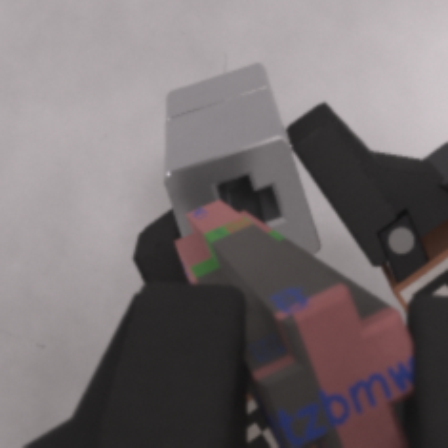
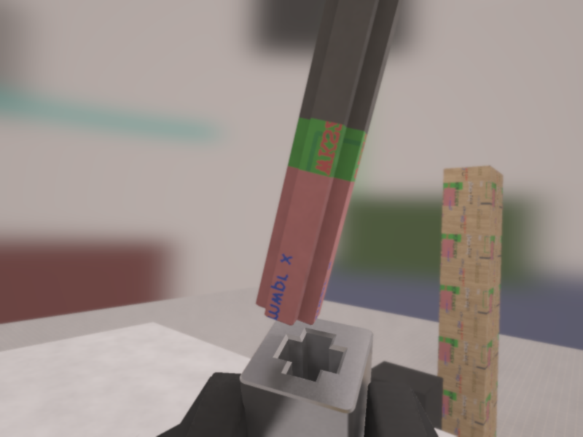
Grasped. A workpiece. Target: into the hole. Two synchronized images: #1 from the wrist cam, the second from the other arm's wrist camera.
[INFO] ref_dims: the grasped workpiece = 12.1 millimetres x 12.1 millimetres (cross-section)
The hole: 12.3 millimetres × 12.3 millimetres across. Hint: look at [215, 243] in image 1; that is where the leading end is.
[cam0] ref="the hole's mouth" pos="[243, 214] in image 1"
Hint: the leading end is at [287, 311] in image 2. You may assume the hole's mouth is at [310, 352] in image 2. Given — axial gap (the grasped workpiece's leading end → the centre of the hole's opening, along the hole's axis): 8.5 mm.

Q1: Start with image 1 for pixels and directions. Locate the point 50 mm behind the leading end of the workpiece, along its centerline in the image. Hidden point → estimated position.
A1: [266, 299]
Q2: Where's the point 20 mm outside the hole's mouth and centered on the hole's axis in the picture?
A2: [252, 274]
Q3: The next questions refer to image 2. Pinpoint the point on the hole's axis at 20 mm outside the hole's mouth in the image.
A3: [308, 268]
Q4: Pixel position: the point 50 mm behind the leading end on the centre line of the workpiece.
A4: [351, 55]
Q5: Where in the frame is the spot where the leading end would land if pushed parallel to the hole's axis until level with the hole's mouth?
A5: [289, 344]
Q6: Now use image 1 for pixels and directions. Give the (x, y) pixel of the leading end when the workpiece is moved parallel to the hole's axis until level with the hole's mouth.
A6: [213, 219]
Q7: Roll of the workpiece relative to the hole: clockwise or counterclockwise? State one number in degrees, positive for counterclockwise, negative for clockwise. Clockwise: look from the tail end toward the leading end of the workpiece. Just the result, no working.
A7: 2.2
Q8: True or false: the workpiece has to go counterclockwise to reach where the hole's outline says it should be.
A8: False.
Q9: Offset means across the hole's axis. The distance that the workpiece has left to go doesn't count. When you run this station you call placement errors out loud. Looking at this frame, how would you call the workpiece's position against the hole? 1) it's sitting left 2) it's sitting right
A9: 1
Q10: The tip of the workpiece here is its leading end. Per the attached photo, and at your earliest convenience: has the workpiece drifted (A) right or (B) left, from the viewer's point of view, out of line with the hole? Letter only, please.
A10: B
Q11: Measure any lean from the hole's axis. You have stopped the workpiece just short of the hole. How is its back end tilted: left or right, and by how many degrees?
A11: Right, 6.5°
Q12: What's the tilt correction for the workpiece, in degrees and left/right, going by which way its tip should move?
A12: 6.5° right
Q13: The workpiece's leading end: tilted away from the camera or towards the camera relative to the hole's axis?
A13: Away
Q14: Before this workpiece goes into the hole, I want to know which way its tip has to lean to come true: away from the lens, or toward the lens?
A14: Toward the lens
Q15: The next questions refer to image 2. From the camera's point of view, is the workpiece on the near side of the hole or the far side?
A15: The far side.
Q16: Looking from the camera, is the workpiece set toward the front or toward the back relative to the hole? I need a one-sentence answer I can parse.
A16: It is set toward the back.
